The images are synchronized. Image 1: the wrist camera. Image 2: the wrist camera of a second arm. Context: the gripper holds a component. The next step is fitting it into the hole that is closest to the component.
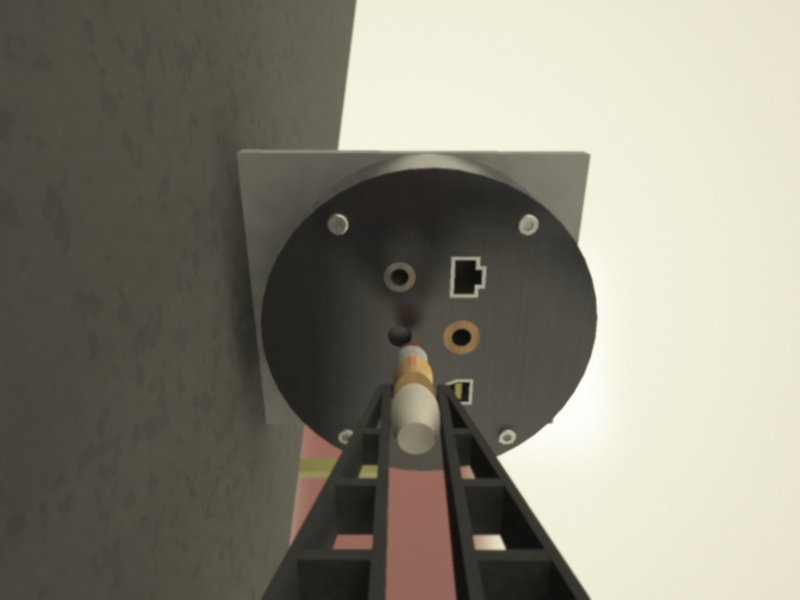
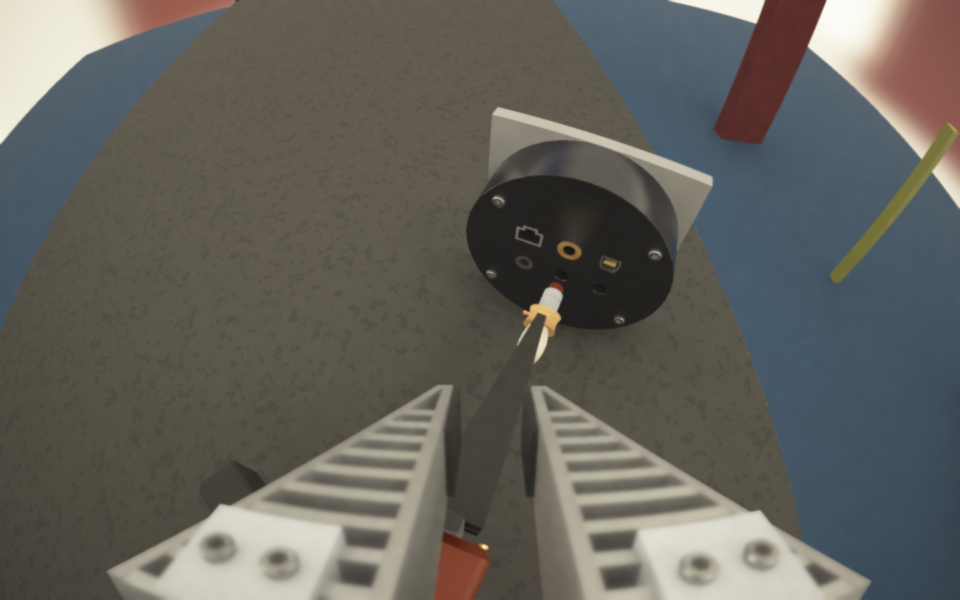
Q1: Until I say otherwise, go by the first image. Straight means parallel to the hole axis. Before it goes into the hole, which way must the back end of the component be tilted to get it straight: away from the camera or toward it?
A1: The back end must be tilted 2° away from the camera.
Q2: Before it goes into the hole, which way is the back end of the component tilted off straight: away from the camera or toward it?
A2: The back end is tilted 2° toward the camera.
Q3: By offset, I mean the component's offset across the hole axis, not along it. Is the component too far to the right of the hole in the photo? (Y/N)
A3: Y
